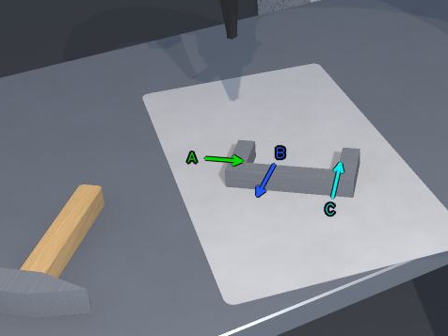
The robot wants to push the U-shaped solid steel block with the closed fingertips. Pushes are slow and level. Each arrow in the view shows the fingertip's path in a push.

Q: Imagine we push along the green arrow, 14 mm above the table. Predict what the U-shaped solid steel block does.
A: It slides along with almost no turn.
